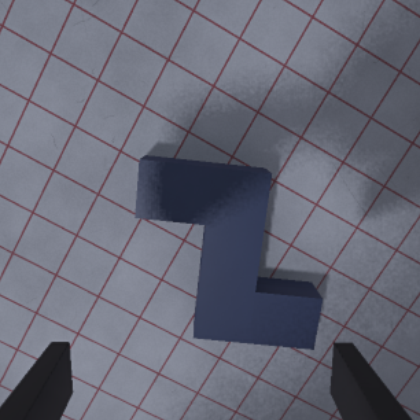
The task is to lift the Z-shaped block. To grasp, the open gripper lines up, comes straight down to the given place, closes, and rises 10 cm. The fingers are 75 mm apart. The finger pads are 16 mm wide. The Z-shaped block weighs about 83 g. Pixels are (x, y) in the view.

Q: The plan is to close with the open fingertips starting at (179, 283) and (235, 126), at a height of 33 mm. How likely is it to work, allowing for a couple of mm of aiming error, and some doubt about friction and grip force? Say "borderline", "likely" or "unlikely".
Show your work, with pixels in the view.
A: Way in: clear.
Between the pads: nothing. They close 11 mm short of it.
Answer: unlikely
